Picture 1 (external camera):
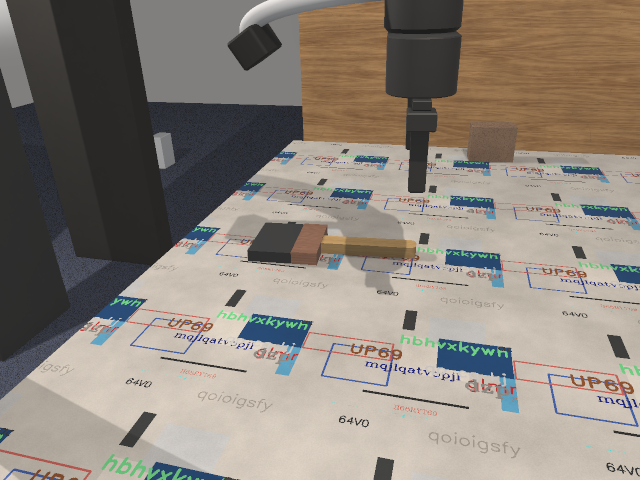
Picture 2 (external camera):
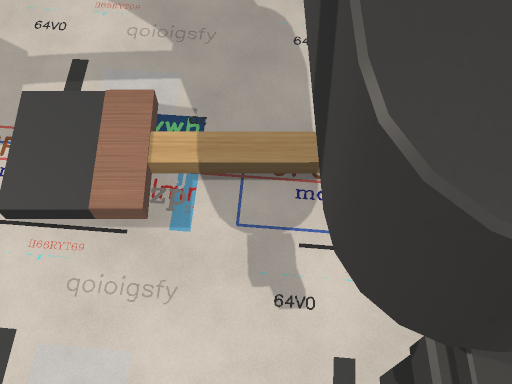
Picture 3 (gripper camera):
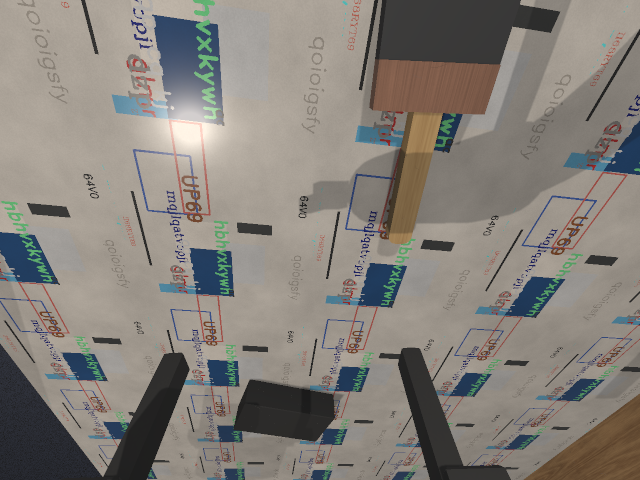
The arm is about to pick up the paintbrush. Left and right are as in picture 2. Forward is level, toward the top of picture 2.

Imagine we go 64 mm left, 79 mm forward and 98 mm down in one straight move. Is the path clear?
Yes
